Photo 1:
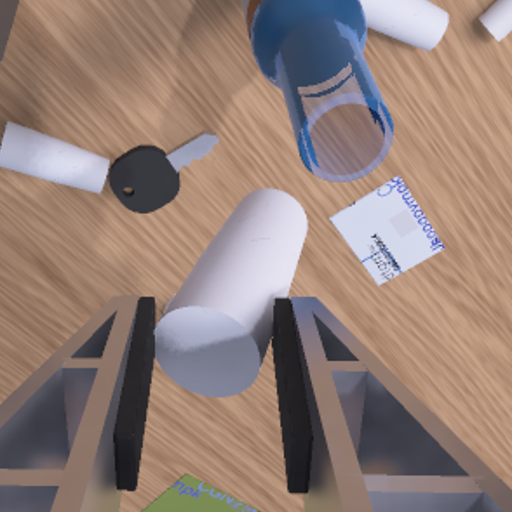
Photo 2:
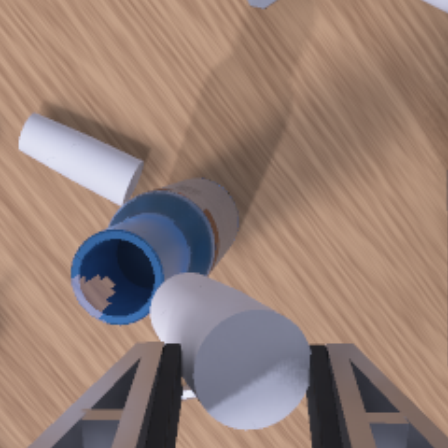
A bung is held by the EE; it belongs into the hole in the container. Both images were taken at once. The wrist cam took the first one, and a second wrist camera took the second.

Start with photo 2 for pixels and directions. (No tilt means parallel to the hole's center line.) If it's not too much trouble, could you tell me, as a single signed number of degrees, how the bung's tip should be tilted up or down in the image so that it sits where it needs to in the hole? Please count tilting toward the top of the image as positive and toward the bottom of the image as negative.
-2°
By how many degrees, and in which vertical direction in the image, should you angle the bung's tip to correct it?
2° down
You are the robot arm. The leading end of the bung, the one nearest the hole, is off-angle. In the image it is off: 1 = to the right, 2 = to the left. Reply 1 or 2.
2
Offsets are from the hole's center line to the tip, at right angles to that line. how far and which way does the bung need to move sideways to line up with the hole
16.9 mm left
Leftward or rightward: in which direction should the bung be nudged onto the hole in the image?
Leftward
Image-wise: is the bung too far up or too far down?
Too far down
